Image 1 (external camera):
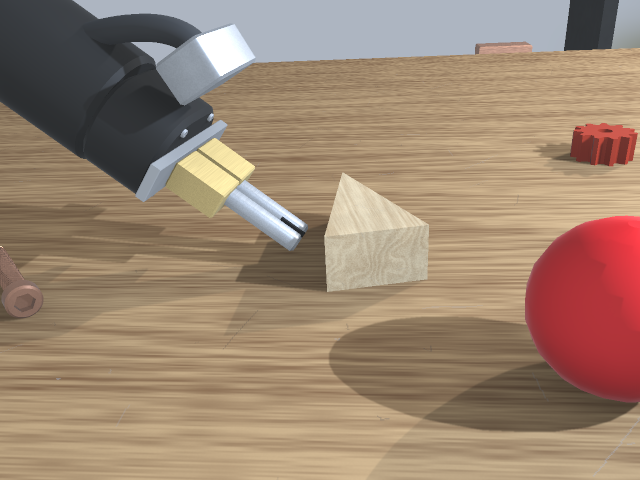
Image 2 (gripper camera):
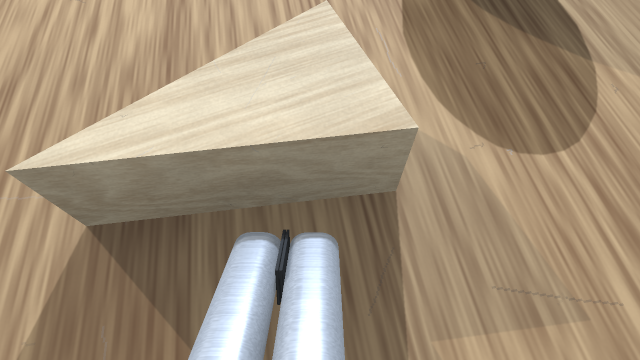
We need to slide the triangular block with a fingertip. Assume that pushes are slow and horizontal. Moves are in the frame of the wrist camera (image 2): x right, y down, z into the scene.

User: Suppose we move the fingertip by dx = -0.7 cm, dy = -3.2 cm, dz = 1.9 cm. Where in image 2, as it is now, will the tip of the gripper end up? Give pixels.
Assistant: (269, 130)

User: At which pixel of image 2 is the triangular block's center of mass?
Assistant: (269, 128)

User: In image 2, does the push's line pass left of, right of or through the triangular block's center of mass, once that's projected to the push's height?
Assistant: Through it

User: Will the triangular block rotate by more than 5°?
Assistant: No.
